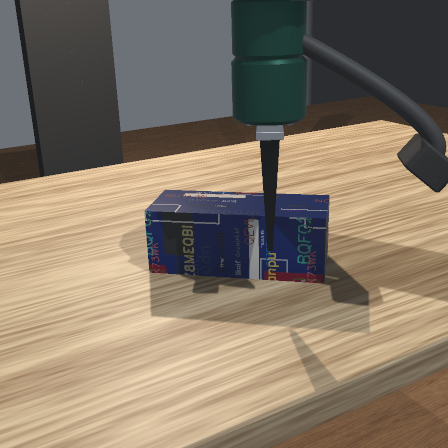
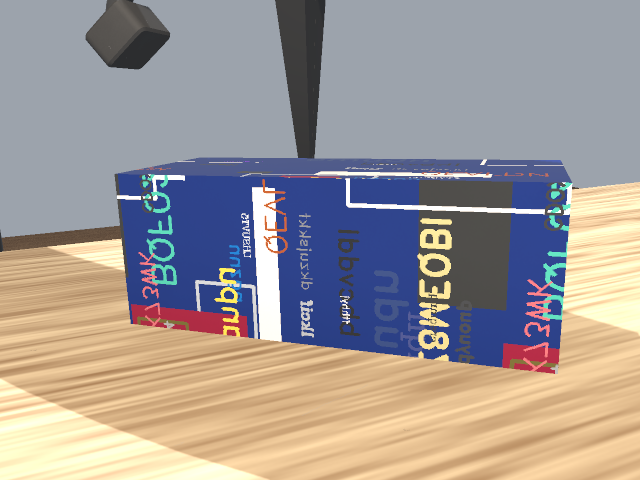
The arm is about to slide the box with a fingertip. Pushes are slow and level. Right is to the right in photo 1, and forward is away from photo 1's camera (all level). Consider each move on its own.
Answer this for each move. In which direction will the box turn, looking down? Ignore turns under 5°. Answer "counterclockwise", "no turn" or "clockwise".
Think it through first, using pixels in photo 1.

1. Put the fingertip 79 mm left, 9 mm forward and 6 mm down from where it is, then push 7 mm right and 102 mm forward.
Center of mass: [239, 233]
Path: [180, 254] to [193, 215]
Looking along the push, its line passes 50 mm left of the center of mass.
Pushing on the left turns it clockwise.
Answer: clockwise

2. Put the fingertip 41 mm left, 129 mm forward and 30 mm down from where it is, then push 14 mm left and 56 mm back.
Center of mass: [239, 233]
Path: [224, 229] to [209, 250]
Looking along the push, its line passes 30 mm right of the center of mass.
Pushing on the right turns it counterclockwise.
Answer: counterclockwise

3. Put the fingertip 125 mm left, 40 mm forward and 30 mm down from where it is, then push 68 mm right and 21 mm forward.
Center of mass: [239, 233]
Path: [135, 266] to [207, 255]
Looking along the push, its line passes 1 mm right of the center of mass.
The fingertip meets that side 61° from head-on, so it slides along it, and the force ends up left of the center of mass.
That turns it clockwise.
Answer: clockwise

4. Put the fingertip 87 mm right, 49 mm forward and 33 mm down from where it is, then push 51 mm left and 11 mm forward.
Center of mass: [239, 233]
Path: [357, 258] to [303, 255]
The line of the push goes through the center of mass.
That leaves almost no lever to turn it.
Answer: no turn

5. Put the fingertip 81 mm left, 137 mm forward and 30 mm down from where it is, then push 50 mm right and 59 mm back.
Center of mass: [239, 233]
Path: [187, 227] to [234, 247]
The line of the push goes through the center of mass.
The fingertip meets that side 53° from head-on, so it slides along it, and the force ends up right of the center of mass.
That turns it counterclockwise.
Answer: counterclockwise
